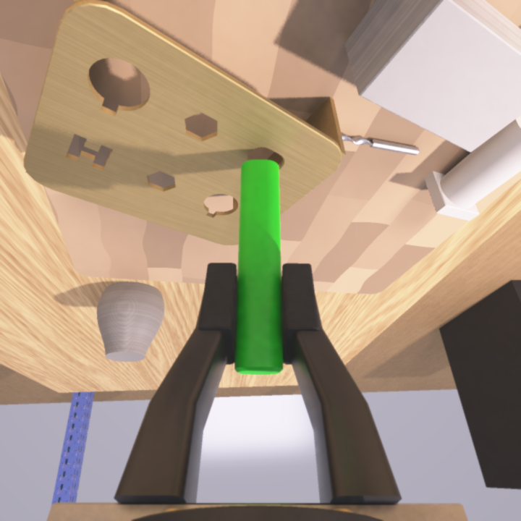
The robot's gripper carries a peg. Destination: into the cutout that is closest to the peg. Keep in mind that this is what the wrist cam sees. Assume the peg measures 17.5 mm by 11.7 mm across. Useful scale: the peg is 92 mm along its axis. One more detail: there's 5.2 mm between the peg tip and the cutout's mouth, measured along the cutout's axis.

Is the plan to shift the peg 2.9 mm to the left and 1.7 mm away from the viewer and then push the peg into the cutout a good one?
Not yet. That move goes the wrong way. Swing the peg's back end 3° to the right and 5° toward the viewer, pivoting on its tip. Turn it 36° clockwise, as seen from its back end. Shift the peg 2.9 mm to the right and 1.7 mm away from the viewer. Then guide it straight in.

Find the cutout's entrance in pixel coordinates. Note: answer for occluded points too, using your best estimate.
(265, 160)

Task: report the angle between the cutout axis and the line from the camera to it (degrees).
46°

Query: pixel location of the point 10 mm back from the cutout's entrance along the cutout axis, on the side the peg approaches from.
(267, 176)

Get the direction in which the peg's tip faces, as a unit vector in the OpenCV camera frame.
[0.00, -0.90, 0.43]

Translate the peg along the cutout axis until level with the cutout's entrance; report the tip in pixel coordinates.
(259, 157)

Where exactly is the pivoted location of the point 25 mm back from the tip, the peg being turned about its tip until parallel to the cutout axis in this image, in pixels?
(262, 209)

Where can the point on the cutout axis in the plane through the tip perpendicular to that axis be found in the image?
(266, 168)

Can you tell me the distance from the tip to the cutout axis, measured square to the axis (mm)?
3.4 mm
